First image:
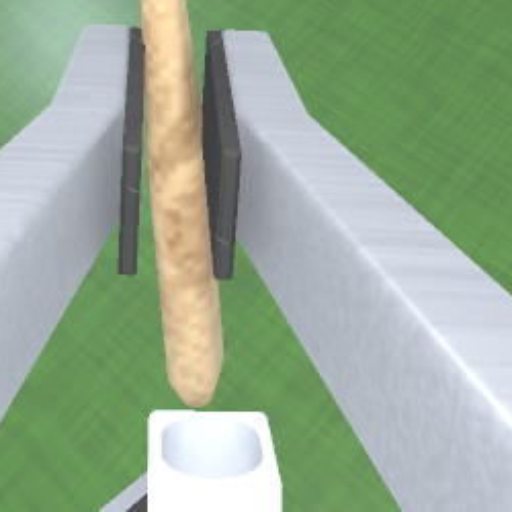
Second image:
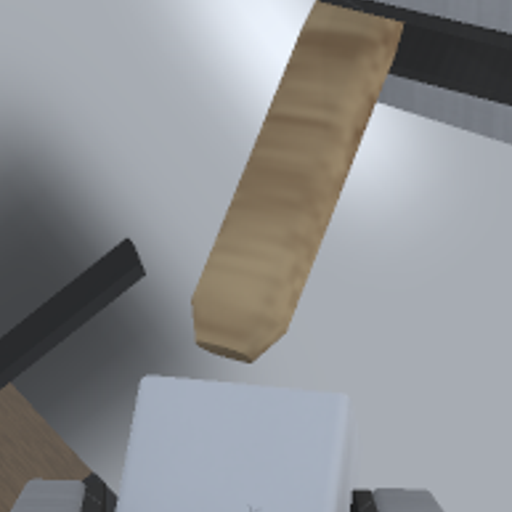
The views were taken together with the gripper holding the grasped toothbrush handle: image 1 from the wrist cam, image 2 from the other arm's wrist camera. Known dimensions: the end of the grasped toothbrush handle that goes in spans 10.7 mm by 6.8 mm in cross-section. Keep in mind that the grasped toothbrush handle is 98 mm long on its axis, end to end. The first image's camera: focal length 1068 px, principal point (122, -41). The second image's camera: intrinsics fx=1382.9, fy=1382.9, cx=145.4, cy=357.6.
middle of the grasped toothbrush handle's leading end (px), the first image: (198, 391)
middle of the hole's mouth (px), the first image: (210, 445)
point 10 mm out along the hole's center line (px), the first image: (210, 370)
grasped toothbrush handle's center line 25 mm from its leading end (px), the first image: (183, 225)
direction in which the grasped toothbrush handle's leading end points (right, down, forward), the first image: [0.10, 0.96, 0.26]
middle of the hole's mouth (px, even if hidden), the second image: (255, 411)
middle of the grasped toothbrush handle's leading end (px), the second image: (224, 352)
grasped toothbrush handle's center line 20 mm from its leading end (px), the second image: (294, 175)
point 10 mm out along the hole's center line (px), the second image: (270, 319)
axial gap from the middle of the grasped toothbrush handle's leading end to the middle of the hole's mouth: 0.0054 m
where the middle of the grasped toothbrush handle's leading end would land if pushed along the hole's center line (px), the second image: (215, 402)
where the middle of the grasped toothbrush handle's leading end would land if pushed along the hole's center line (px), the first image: (198, 431)
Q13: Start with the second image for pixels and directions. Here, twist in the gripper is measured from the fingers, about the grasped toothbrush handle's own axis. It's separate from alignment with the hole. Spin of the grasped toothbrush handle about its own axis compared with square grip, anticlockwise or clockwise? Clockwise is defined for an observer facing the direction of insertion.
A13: clockwise
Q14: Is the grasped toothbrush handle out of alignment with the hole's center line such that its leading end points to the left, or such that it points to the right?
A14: left
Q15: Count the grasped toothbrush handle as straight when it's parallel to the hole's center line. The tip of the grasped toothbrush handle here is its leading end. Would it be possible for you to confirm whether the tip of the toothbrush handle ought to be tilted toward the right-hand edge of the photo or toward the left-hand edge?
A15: It ought to be tilted toward the right-hand edge.
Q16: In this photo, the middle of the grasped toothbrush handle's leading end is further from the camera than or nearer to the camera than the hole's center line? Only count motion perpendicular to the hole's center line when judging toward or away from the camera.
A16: nearer
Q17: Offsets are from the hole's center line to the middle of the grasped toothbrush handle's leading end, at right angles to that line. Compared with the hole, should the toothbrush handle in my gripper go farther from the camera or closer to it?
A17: It should go farther from the camera.
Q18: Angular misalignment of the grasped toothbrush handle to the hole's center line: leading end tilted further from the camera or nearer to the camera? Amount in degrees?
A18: further, 8 degrees
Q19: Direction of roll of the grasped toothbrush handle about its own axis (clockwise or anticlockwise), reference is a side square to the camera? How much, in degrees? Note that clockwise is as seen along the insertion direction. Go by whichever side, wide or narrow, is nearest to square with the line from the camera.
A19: clockwise, 30 degrees
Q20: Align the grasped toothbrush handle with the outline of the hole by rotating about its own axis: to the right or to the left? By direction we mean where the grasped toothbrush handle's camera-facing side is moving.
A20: right
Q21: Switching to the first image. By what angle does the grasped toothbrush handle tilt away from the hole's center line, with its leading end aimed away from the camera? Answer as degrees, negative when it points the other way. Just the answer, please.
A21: 13
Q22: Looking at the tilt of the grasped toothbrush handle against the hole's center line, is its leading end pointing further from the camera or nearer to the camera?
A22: further
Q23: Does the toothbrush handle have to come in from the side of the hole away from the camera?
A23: Yes
